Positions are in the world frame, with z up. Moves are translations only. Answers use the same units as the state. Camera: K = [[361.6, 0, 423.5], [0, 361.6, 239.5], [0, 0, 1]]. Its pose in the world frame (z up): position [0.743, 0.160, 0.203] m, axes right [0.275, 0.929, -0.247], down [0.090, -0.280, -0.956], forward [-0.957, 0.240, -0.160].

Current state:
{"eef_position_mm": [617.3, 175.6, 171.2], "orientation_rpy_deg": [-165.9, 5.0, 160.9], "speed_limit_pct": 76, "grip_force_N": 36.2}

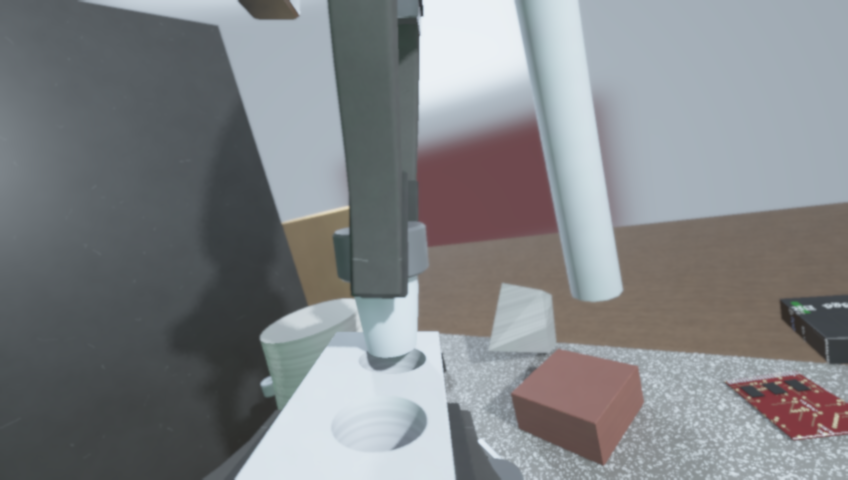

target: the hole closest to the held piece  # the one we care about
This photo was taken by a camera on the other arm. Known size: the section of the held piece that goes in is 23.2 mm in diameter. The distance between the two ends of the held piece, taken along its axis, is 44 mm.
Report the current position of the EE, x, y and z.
[617.3, 175.6, 171.2]
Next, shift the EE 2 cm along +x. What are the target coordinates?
[637.3, 175.6, 171.2]
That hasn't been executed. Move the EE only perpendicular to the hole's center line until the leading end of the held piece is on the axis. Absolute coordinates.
[626.1, 174.2, 171.6]
